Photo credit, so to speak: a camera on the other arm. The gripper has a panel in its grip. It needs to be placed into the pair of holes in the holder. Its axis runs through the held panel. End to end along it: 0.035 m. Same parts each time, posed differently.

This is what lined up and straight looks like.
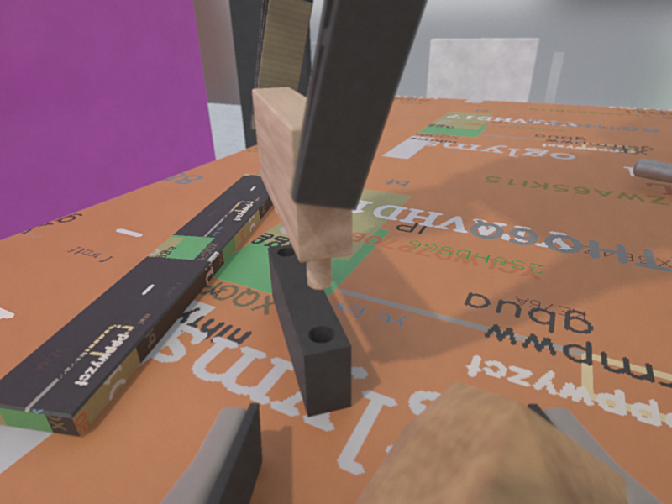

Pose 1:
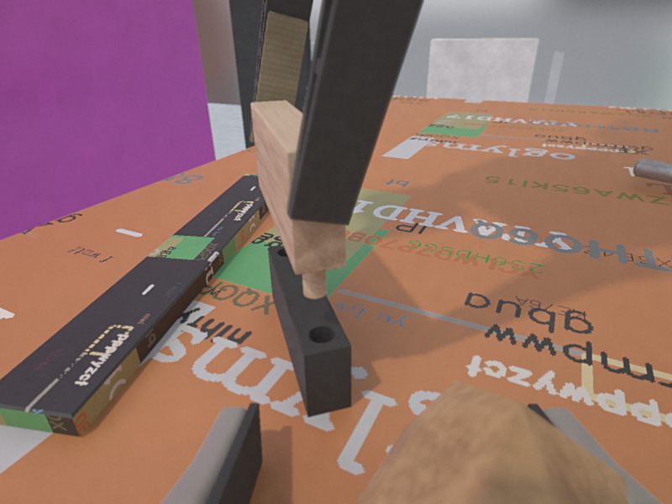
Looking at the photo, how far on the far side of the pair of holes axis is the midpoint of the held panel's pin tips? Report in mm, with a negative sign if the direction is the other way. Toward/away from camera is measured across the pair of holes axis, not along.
+3.0
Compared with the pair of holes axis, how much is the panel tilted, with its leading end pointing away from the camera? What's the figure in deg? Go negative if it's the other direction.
0
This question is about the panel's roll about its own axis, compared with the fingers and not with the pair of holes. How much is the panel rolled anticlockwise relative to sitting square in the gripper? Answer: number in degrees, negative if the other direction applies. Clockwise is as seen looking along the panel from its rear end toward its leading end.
0
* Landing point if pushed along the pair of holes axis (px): (297, 281)

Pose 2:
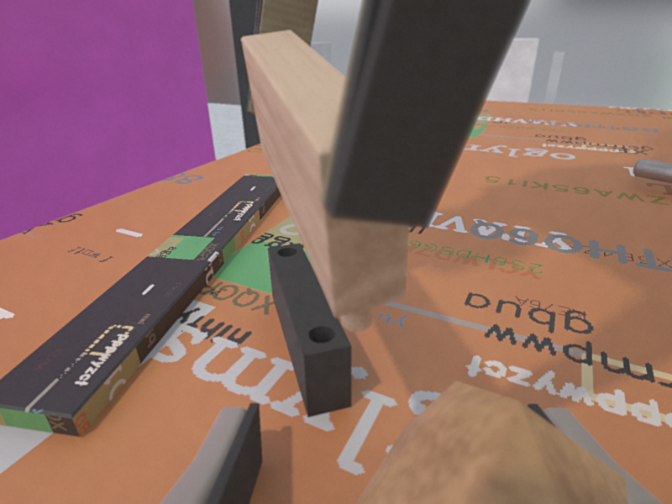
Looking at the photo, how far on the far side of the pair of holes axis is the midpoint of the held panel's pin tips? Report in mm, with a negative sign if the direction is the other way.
-22.6
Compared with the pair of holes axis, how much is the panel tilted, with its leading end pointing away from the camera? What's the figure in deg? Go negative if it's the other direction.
+11
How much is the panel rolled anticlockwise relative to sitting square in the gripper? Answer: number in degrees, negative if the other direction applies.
-1
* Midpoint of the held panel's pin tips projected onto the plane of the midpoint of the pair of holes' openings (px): (323, 337)

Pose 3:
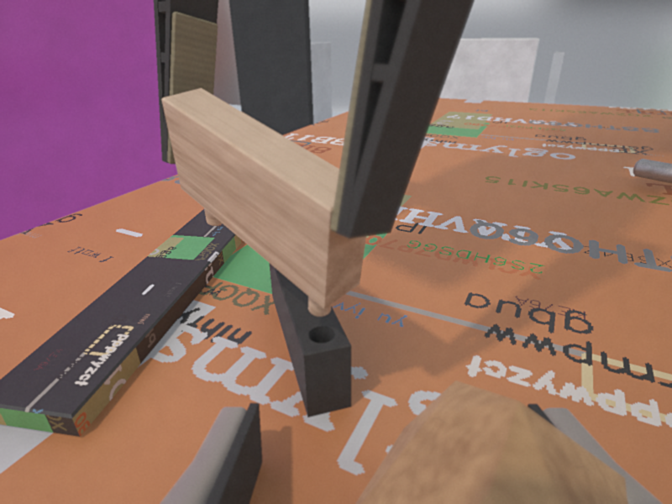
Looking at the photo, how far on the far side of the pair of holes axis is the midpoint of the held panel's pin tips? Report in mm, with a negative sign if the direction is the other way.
-1.4
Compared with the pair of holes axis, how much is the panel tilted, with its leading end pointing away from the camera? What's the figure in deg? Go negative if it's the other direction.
+15
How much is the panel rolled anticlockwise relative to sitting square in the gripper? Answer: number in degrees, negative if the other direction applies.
-1
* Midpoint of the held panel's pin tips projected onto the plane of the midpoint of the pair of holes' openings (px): (266, 292)

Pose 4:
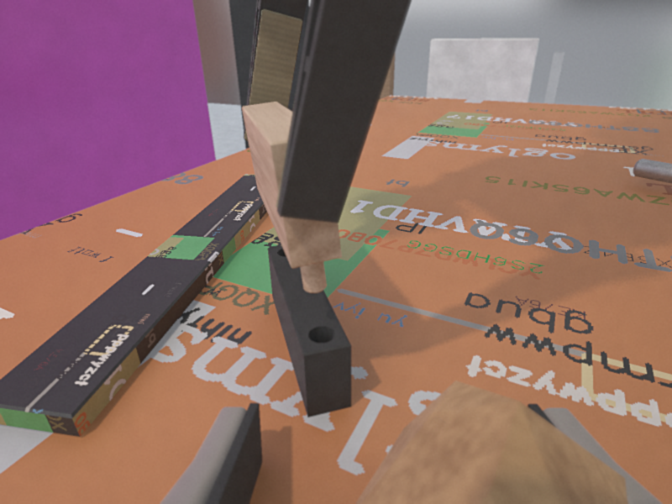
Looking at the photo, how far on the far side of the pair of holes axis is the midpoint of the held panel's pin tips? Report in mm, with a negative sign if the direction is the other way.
+3.0
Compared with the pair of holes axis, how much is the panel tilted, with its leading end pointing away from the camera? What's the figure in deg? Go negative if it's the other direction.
-1
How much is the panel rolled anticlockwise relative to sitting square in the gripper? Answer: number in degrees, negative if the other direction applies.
0
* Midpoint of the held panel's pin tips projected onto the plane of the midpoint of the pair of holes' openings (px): (298, 281)

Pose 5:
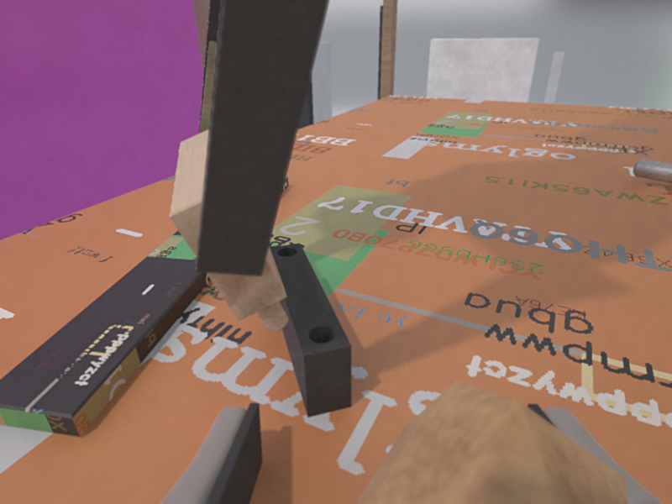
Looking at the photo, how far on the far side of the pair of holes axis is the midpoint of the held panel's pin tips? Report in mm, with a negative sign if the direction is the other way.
-1.1
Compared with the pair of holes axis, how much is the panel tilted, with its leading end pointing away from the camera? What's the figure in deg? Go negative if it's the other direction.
+2
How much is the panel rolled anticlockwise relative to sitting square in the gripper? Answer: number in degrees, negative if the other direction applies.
0
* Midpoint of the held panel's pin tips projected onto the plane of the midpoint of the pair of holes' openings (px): (266, 292)

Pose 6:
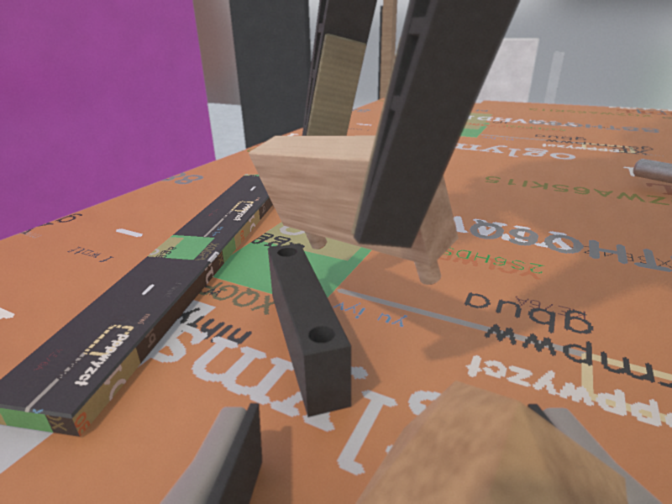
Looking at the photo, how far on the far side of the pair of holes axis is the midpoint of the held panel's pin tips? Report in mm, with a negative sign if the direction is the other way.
+4.7
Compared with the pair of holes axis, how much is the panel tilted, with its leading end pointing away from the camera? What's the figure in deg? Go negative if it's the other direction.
+5
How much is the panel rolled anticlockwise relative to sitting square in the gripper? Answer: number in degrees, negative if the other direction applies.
+26
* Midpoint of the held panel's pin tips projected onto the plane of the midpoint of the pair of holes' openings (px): (367, 276)

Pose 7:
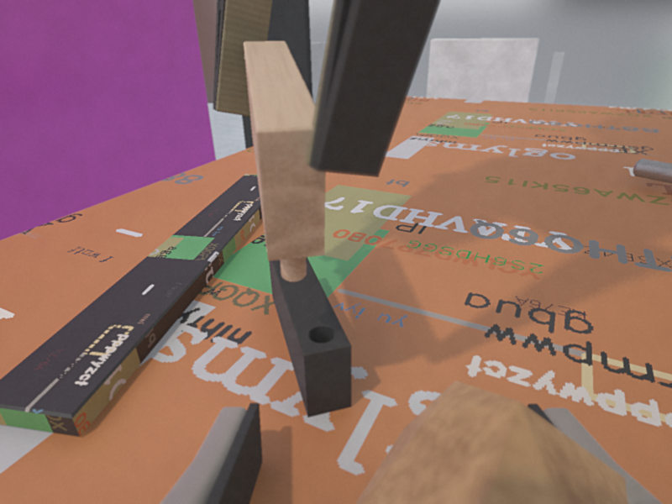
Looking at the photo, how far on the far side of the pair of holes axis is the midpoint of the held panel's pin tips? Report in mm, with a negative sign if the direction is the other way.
-0.5
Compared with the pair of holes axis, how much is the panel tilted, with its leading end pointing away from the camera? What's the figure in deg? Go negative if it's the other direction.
+11
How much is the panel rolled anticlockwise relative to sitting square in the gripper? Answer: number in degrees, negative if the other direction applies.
-16
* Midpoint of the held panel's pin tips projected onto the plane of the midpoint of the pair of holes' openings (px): (288, 288)
